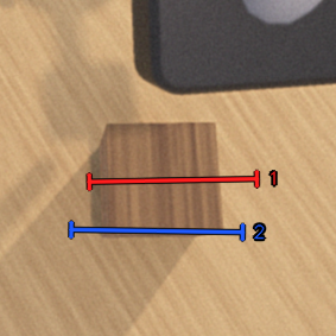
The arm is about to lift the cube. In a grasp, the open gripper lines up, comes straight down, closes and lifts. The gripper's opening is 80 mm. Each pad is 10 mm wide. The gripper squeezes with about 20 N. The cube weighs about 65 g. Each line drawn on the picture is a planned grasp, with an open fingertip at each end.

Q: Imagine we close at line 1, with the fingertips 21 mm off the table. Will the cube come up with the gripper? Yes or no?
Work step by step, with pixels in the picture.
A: Open fingertips: (89, 181) and (256, 178)
Way in: clear.
The fingers overlap it by 27 mm from their tips.
Width at the pads: 47 mm
Once gripped, the pads press on it head-on.
Weight: about 65 g
Center of mass: (154, 184), 2 mm horizontally from the middle of where it's gripped
The pads can hold that.
Answer: Yes
